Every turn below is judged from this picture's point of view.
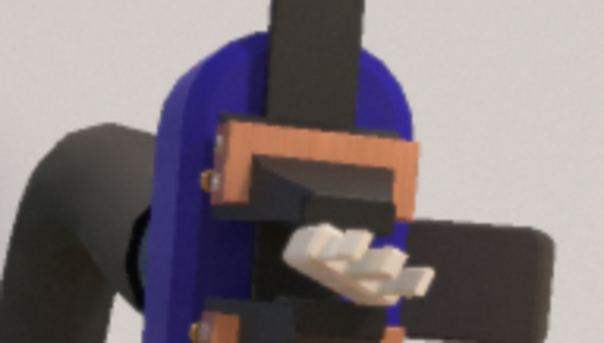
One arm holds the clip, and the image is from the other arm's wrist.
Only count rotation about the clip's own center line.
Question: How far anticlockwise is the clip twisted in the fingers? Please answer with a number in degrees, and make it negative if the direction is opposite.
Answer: -24.3
